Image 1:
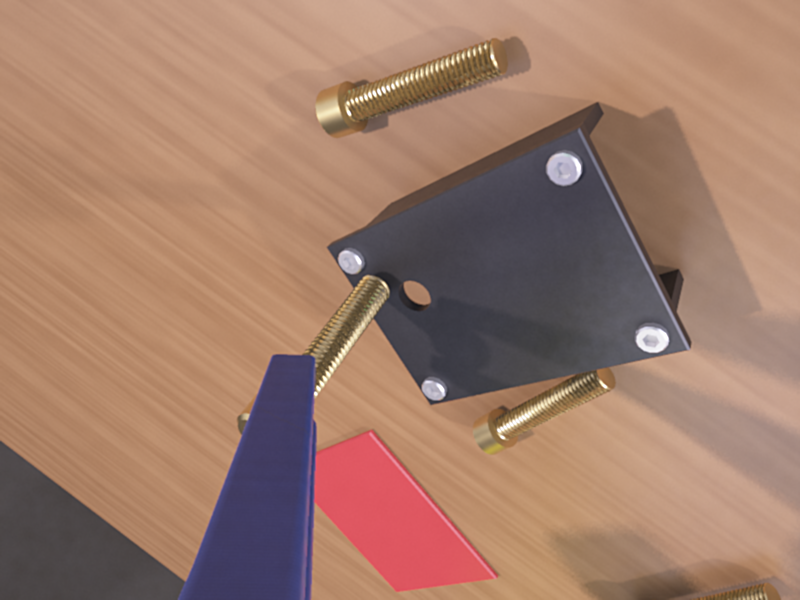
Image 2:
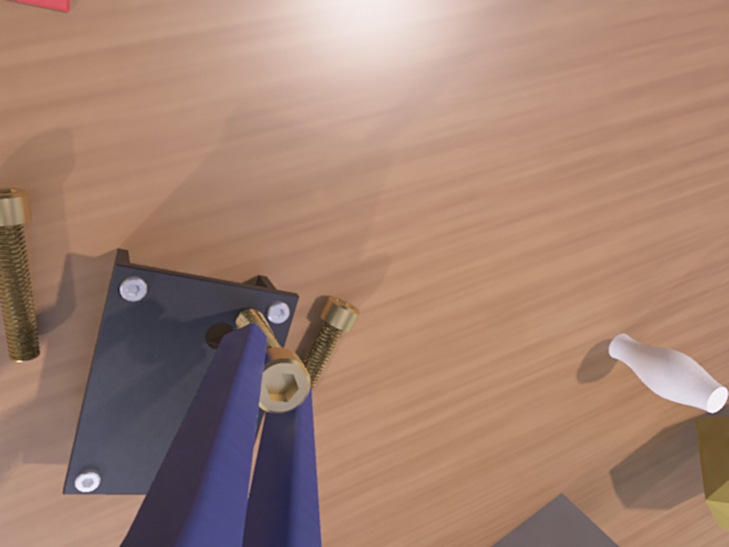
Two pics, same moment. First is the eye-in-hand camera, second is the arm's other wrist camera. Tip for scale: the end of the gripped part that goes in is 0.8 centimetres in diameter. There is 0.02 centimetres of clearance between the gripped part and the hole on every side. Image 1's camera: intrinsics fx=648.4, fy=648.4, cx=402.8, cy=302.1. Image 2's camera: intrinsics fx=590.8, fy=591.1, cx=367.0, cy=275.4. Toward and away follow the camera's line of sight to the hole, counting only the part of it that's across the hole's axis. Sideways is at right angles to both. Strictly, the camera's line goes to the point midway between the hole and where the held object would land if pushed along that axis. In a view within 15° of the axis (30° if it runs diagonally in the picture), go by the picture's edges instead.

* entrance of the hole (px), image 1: [414, 296]
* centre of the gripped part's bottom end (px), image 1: [375, 287]
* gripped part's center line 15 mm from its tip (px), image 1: [344, 328]
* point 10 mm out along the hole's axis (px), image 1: [395, 319]
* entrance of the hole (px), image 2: [220, 336]
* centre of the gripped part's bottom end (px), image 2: [249, 321]
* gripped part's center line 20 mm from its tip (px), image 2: [261, 344]
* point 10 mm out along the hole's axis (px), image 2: [226, 351]
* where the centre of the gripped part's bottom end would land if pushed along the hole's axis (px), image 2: [247, 318]
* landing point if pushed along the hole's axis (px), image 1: [380, 282]
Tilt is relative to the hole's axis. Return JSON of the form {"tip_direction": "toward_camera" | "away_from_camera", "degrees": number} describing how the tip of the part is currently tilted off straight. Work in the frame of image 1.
{"tip_direction": "toward_camera", "degrees": 7}
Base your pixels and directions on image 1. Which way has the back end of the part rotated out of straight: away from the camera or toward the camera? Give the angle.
Away from the camera, 7°
